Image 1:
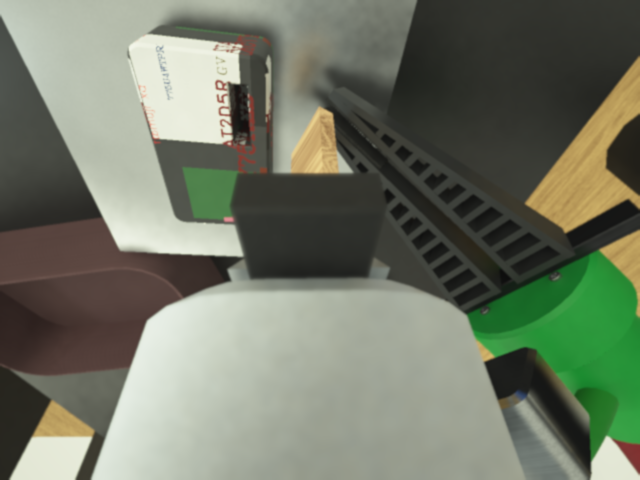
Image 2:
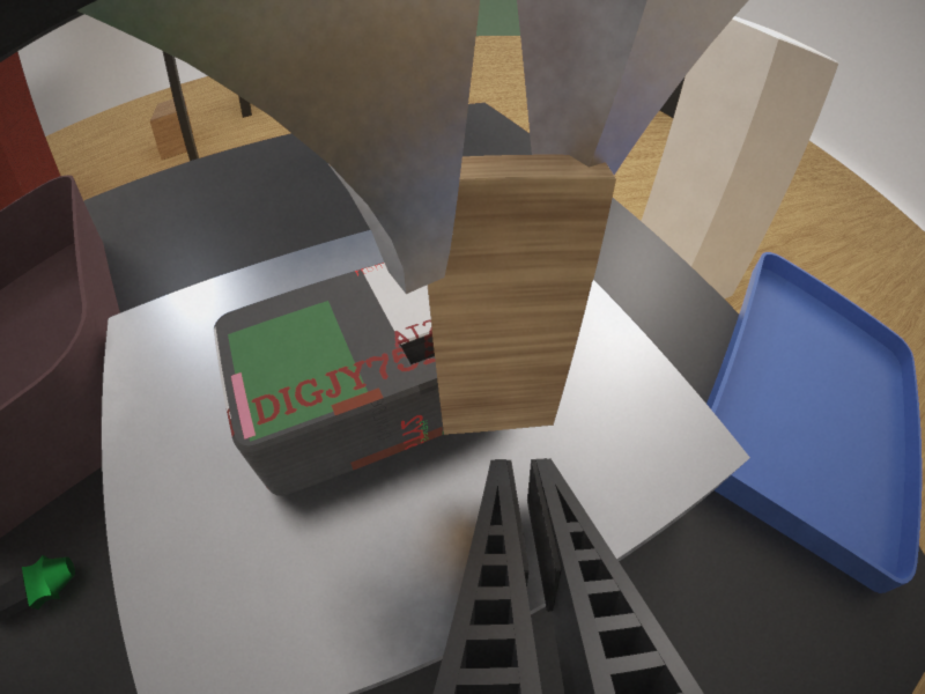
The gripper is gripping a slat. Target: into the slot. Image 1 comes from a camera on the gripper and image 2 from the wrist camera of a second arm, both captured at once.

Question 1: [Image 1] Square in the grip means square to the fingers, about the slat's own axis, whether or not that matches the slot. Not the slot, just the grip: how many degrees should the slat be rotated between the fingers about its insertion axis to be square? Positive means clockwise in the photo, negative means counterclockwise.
-28°

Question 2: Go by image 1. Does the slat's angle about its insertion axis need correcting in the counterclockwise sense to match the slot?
Yes.

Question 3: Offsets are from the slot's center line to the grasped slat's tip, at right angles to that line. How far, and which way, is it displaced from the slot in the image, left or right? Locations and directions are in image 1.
31 mm right

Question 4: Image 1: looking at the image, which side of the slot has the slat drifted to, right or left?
right

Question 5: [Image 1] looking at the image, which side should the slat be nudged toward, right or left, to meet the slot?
left

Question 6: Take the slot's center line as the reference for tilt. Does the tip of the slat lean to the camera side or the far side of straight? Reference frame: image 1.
It leans to the camera side, by 5°.

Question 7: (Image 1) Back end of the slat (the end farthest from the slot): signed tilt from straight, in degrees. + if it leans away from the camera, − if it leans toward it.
5°
